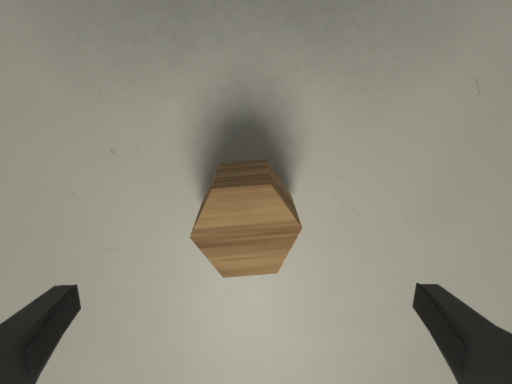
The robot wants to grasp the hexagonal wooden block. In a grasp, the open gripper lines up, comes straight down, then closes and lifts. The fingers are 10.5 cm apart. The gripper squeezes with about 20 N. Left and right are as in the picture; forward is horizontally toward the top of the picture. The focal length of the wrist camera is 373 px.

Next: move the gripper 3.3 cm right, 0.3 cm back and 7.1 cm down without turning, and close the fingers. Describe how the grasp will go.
A finger hits the hexagonal wooden block on the way in.

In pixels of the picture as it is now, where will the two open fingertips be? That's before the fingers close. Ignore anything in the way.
[208, 216] and [419, 216]

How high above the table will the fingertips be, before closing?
2.3 cm
